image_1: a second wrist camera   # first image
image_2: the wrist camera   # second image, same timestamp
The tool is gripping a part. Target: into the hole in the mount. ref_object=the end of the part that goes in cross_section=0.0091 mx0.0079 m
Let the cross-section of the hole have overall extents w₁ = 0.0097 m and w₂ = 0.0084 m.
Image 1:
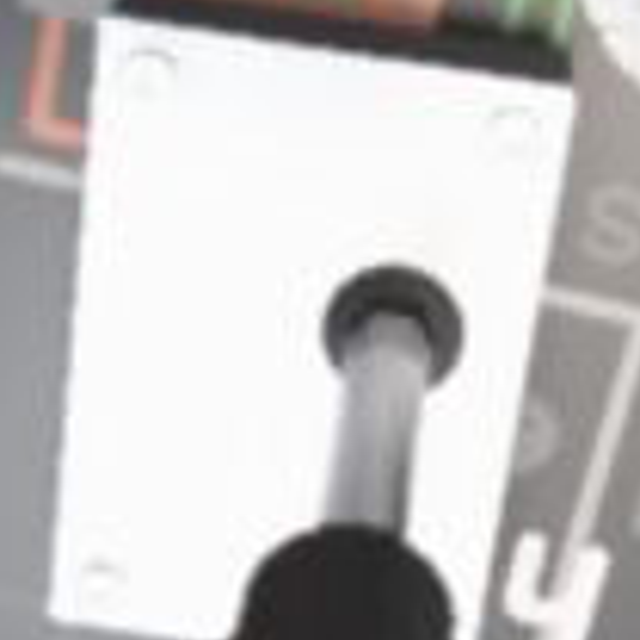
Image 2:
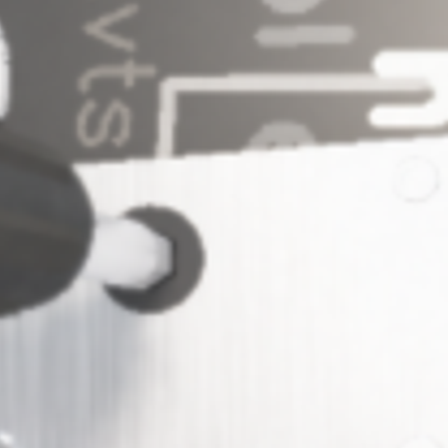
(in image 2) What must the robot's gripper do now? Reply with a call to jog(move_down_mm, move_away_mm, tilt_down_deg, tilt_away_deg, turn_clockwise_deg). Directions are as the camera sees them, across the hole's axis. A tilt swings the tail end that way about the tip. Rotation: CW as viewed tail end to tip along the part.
jog(0.0, 0.1, 0, 0, 0)
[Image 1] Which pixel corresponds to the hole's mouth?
(392, 335)
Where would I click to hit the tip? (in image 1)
(390, 346)
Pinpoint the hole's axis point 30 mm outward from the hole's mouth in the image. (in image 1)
(372, 465)
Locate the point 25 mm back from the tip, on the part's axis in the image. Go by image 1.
(373, 455)
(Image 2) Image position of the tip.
(144, 258)
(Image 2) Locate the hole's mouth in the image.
(149, 258)
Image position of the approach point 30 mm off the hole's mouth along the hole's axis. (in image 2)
(87, 244)
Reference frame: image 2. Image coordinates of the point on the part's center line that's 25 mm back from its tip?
(93, 246)
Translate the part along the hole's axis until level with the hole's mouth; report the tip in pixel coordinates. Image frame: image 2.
(149, 259)
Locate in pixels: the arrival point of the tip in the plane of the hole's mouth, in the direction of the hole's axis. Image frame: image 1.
(392, 335)
